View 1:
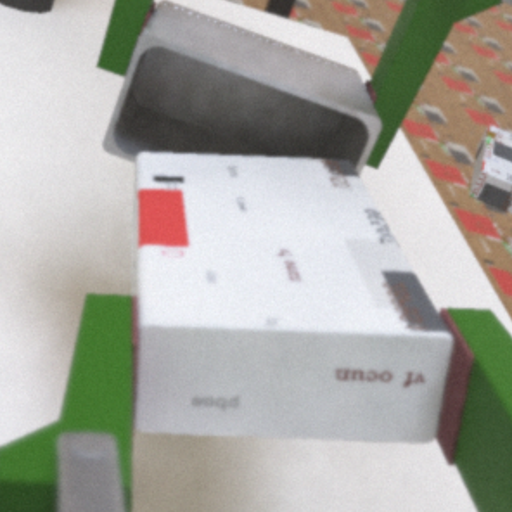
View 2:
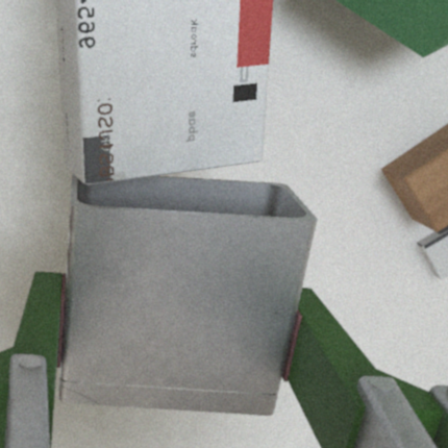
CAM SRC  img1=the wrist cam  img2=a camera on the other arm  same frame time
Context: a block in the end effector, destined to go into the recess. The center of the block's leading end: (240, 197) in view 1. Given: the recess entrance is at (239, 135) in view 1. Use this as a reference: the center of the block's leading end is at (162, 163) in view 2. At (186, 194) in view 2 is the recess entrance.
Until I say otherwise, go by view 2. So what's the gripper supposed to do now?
Tilt the block's tail end 6 degrees right, pivoting on its leading end. Twist it 17 degrees clockwise, as seen from its tail end. Move the block 6.8 mm right and 11.0 mm toward the camera. Then slide it straight in.
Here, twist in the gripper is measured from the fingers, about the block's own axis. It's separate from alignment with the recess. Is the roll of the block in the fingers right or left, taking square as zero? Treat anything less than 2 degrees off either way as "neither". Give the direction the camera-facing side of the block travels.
neither
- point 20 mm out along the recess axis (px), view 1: (238, 160)
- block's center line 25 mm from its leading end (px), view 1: (252, 240)
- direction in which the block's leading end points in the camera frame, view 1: [0.02, -0.40, 0.91]
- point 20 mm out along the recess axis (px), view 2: (197, 110)
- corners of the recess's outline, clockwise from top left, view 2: (77, 172), (281, 184), (311, 218), (76, 204)
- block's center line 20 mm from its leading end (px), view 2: (162, 83)
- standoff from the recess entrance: 3.8 mm
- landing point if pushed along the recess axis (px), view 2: (160, 178)
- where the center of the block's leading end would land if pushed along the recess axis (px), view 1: (241, 192)
